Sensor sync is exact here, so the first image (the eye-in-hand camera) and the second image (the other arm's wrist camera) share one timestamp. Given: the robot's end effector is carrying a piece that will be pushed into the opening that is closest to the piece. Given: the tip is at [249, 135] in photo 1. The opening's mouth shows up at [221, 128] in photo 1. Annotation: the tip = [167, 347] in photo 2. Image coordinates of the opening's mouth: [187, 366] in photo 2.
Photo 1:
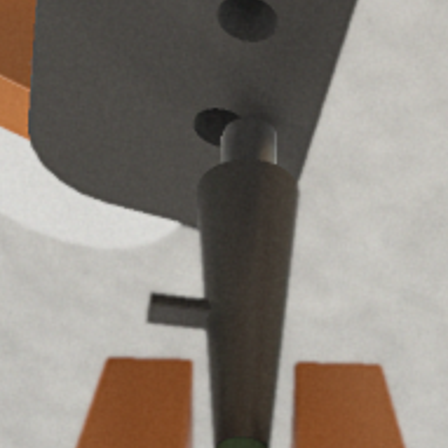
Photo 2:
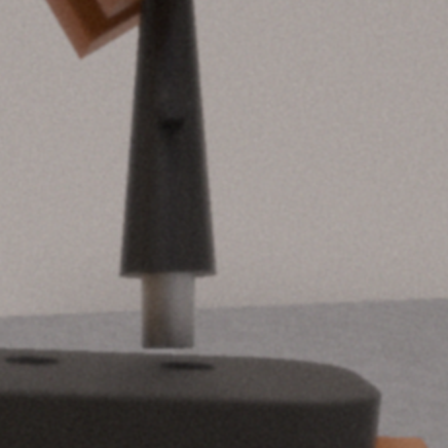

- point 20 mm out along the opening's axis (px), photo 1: [174, 311]
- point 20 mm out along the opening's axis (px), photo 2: [201, 134]
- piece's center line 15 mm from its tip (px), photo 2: [167, 180]
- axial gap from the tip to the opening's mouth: 1.3 mm
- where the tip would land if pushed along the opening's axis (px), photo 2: [167, 361]
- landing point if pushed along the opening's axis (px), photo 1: [252, 124]

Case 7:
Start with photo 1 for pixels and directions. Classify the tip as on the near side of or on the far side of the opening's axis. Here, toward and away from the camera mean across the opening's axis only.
near side

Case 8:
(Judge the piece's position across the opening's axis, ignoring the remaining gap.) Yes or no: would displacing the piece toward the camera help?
No

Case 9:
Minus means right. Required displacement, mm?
2.6 mm

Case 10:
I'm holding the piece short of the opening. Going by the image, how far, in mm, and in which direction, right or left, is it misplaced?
2.6 mm, right

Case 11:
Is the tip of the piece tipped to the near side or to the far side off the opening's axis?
far side

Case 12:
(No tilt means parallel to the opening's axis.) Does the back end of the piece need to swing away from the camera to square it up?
Yes

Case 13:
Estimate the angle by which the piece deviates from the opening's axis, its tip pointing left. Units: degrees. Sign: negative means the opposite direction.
9

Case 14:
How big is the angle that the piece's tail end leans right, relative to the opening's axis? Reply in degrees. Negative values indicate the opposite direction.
9

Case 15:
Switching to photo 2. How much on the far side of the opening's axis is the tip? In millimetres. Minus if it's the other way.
2.4

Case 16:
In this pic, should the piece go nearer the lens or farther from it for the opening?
Nearer
